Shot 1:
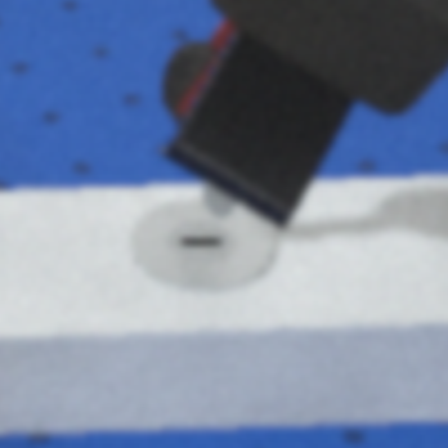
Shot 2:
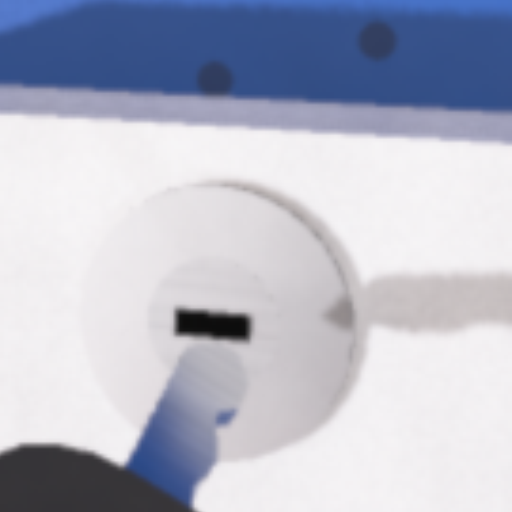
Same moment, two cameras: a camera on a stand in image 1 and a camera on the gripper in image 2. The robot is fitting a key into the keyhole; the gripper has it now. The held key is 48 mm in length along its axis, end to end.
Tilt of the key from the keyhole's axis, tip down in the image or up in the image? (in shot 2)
up
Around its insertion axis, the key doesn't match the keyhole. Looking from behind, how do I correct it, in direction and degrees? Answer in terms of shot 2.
Counter-clockwise by 29.7°
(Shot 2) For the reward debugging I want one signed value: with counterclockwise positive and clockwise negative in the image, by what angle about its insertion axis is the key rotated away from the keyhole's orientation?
-29.7°
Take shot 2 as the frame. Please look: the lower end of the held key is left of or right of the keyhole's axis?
right
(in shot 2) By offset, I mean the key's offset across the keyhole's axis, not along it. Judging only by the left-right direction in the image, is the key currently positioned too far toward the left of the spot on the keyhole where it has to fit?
No
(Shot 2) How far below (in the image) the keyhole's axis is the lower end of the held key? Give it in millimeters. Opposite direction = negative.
1
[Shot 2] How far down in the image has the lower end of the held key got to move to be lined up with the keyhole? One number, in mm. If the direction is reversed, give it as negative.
-1
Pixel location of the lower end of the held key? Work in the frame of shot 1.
[219, 212]
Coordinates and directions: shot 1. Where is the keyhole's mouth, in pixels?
[201, 242]
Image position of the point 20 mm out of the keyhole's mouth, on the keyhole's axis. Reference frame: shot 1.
[205, 159]
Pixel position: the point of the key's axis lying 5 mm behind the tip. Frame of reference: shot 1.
[221, 197]
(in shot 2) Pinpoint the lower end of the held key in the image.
[224, 356]
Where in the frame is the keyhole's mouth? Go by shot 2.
[212, 324]
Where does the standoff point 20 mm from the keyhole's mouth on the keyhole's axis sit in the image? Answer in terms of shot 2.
[153, 382]
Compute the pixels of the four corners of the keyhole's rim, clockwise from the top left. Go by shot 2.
[174, 307], [251, 314], [251, 343], [173, 335]
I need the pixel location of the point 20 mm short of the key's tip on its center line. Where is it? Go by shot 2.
[161, 488]
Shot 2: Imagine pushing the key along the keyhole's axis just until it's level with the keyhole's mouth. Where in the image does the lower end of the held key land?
[243, 335]
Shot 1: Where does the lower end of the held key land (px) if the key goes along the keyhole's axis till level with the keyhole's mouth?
[217, 244]
